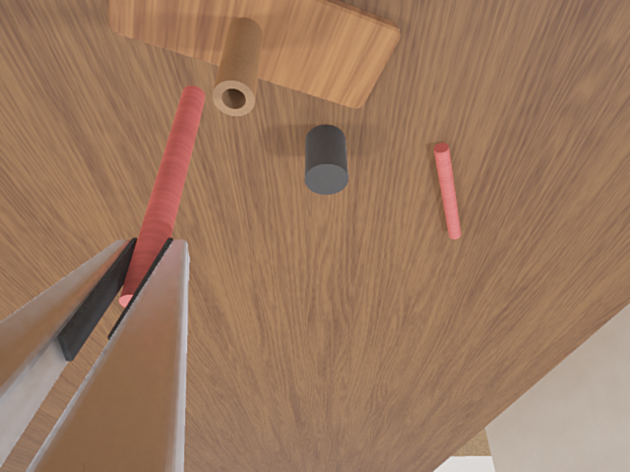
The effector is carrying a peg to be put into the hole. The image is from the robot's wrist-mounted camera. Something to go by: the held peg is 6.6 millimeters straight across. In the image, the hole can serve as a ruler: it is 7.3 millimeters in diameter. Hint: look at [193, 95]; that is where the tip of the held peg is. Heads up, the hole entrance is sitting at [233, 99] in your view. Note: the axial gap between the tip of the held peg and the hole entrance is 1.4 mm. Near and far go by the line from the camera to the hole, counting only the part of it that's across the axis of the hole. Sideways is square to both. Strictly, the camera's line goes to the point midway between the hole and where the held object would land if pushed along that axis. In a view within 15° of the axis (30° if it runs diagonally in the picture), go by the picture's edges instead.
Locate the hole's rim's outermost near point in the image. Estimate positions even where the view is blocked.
[236, 89]
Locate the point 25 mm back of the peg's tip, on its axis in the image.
[178, 152]
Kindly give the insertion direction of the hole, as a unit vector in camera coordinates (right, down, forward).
[0.00, -0.79, 0.61]
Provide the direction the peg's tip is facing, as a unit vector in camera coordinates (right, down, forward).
[0.00, -0.79, 0.62]
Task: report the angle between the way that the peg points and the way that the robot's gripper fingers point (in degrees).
24
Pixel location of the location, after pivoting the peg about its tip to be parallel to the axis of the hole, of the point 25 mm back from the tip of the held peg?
[177, 152]
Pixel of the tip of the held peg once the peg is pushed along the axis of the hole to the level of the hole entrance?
[194, 92]
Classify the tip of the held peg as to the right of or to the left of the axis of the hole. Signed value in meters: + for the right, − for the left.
-0.0113
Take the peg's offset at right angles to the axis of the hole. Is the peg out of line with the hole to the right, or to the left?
left
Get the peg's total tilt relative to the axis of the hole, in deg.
0
